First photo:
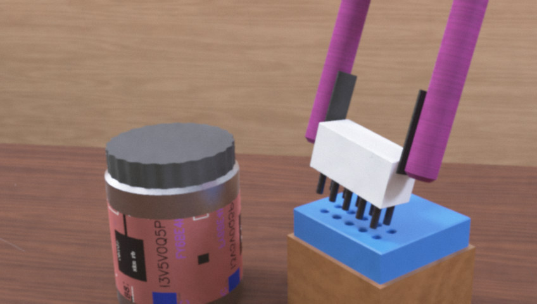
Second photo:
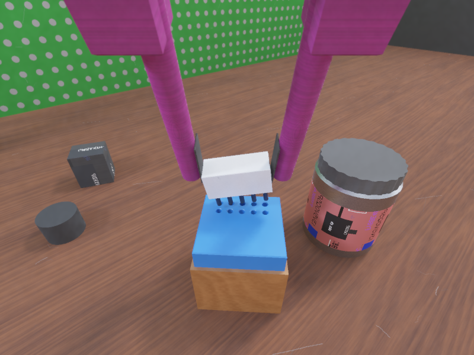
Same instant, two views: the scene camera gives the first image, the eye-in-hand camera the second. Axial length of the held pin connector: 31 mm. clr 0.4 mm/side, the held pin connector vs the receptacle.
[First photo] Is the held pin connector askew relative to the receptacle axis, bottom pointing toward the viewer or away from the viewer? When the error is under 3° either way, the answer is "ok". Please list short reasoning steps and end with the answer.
If it were straight, the held pin connector would be seen about 66° from end-on
It's seen about 66° from end-on
Its back end leans 66 - 66 = 0°
=> ok
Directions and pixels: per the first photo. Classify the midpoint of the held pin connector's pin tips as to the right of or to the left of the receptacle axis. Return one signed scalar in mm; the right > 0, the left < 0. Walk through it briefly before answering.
Bottom at (351,207), receptacle at (356,220)
Gap along the axis ≈ 6.8 mm
Pushed straight in, it lands at (351,222)
Its miss has a component of 5.2 px to the left
Scale that way ≈ 2.39 px/mm
Offset = 5.2 / 2.39 = 2.2 mm
=> -2.2
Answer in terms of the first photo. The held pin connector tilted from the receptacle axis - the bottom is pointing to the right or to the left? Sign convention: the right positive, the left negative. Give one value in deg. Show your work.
Bottom at (351,207)
30 mm back along its center line: (368,141)
If it were straight, that would be at (353,139)
The difference has a component of 15.0 px to the right
At about 2.51 px/mm, that's 15.0 / 2.51 = 6.0 mm
Its back end leans asin(6.0 / 30) = 12° that way, so its bottom points to the left
=> -12
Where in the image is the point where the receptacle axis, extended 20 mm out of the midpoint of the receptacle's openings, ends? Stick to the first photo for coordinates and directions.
(357,176)
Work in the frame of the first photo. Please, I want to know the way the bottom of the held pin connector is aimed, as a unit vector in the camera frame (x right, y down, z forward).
[-0.18, 0.91, 0.37]
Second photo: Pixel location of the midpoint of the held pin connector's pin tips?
(242,197)
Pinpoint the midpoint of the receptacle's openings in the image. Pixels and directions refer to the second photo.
(242,207)
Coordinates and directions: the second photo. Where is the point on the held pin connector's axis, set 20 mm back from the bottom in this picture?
(238,176)
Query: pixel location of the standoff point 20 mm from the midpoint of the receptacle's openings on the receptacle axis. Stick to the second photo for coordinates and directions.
(242,185)
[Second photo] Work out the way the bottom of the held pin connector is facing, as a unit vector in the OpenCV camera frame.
[0.16, 0.71, 0.69]
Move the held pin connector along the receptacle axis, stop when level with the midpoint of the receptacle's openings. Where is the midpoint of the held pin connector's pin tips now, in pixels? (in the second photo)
(242,204)
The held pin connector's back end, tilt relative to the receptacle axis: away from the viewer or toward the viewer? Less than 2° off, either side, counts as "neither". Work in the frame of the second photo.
toward
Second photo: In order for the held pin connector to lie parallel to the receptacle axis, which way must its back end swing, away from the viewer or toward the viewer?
away
